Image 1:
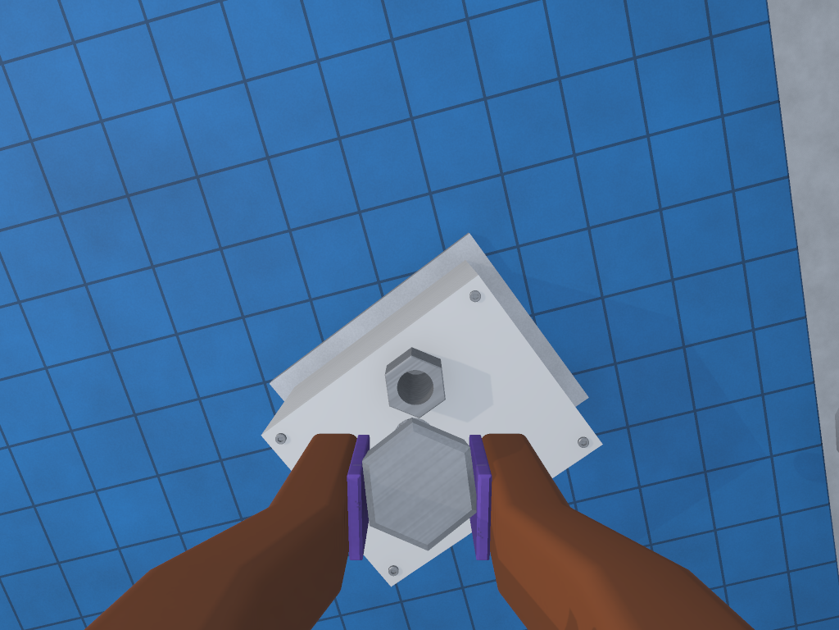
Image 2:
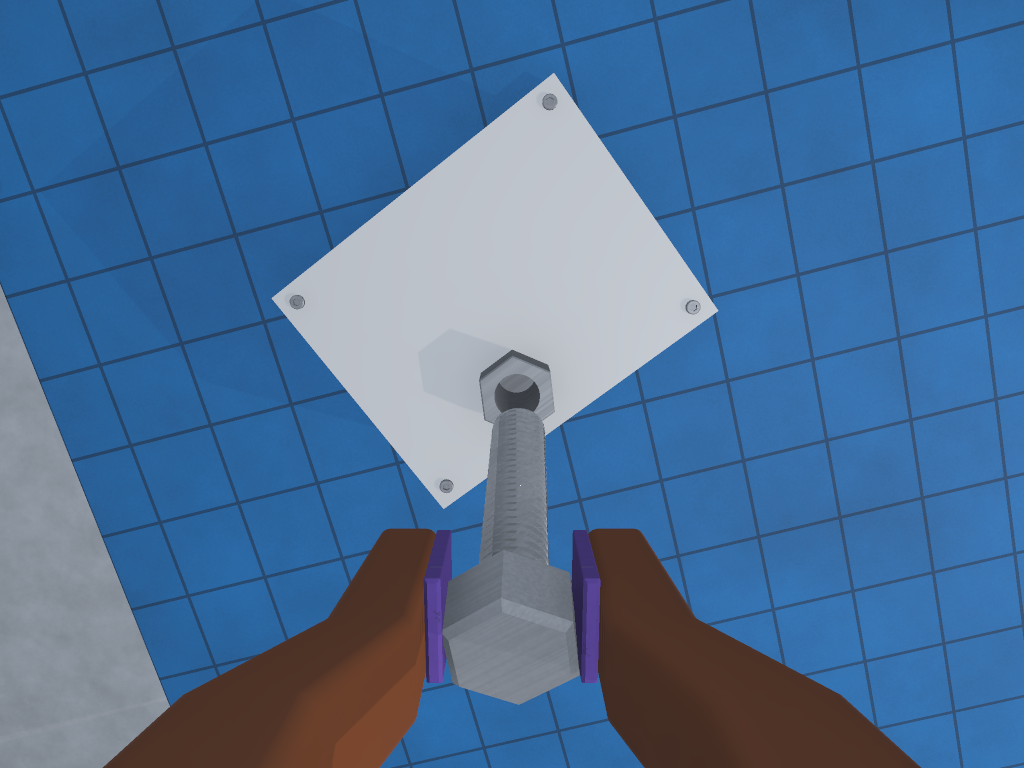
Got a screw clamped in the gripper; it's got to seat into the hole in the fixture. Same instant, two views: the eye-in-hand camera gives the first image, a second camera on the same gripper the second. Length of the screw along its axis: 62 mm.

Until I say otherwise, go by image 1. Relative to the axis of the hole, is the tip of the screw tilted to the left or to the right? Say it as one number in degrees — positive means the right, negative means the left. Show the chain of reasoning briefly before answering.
Tip at (414, 438)
50 mm back along its center line: (418, 473)
If it were straight, that would be at (411, 546)
The difference has a component of 5.2 px to the right
At about 5.21 px/mm, that's 5.2 / 5.21 = 1.0 mm
Its tail end leans asin(1.0 / 50) = 1° that way, so its tip points to the left
Final answer: -1
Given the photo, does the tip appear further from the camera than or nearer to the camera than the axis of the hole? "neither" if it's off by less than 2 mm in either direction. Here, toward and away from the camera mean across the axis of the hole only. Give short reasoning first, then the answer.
Image 1: tip at (414, 438), hole at (415, 387)
Image 2: tip at (518, 429), hole at (517, 396)
Let g be the gap along the axis, d the offset away from image 1's camera, and s the offset to the right in image 1
s ≈ 0.0 mm
In image 1 it looks 14.2 mm out along the axis: 0.32 g + 0.95 d = 14.2
In image 2 it looks 7.4 mm out along the axis: 0.21 g - 0.98 d - 0.06 s = 7.4
Solving: g = 40.8 mm, d = 1.2 mm
Final answer: neither
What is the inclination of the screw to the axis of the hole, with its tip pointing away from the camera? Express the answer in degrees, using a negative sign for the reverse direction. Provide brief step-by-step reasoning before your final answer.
Tip at (414, 438)
50 mm back along its center line: (418, 473)
If it were straight, that would be at (411, 546)
The difference has a component of 67.2 px nearer to the camera
At about 4.76 px/mm, that's 67.2 / 4.76 = 14.1 mm
Its tail end leans asin(14.1 / 50) = 16° that way, so its tip points further from the camera
Final answer: 16
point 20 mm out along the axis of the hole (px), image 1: (414, 407)
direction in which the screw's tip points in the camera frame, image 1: [-0.03, 0.09, 1.00]
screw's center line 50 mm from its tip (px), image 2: (513, 595)
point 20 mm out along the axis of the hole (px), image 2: (517, 413)
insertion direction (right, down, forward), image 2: [0.00, -0.19, 0.98]
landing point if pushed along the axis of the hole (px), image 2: (517, 392)
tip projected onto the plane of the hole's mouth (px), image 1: (415, 390)
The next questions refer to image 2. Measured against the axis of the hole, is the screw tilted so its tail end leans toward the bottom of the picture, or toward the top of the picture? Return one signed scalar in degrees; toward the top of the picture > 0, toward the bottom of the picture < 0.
-16
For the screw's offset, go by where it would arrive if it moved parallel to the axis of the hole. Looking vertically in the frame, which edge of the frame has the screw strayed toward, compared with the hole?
The top edge
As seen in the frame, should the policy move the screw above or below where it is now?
Below
